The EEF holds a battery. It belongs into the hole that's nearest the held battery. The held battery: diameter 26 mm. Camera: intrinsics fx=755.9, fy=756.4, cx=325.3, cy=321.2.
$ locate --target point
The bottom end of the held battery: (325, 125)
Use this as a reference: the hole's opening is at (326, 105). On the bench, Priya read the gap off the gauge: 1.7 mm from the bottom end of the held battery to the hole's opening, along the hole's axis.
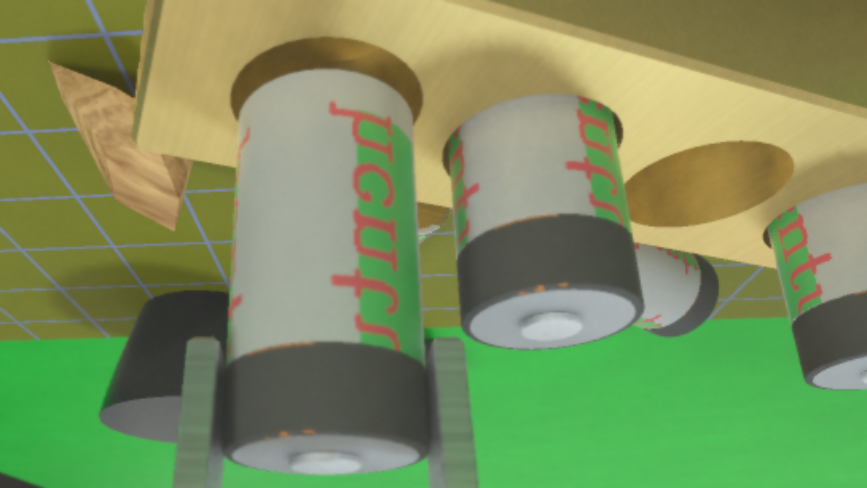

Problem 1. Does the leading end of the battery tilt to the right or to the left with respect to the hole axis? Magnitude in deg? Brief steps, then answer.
Leading end at (325, 125)
50 mm back along its center line: (325, 457)
If it were straight, that would be at (325, 457)
The difference has a component of 0.0 px to the right
At about 7.96 px/mm, that's 0.0 / 7.96 = 0.0 mm
Its rear end leans asin(0.0 / 50) = 0° that way
So: 0°
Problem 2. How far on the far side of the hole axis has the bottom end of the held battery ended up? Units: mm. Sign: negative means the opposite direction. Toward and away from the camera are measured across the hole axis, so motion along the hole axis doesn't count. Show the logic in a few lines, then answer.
Leading end at (325, 125), hole at (326, 105)
Gap along the axis ≈ 1.7 mm
Pushed straight in, it lands at (325, 116)
Its miss has a component of 10.6 px further from the camera
Scale that way ≈ 4.21 px/mm
Offset = 10.6 / 4.21 = 2.5 mm
So: +2.5
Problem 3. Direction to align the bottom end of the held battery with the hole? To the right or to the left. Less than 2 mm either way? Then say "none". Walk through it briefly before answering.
Leading end at (325, 125), hole at (326, 105)
Gap along the axis ≈ 1.7 mm
Pushed straight in, it lands at (325, 116)
Its miss has a component of 0.8 px to the left
Scale that way ≈ 6.69 px/mm
Offset = 0.8 / 6.69 = 0.1 mm
So: none
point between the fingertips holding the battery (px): (325, 356)
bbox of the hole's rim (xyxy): [230, 36, 422, 160]
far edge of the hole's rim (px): (326, 160)
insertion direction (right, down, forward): [0.00, -0.93, 0.37]
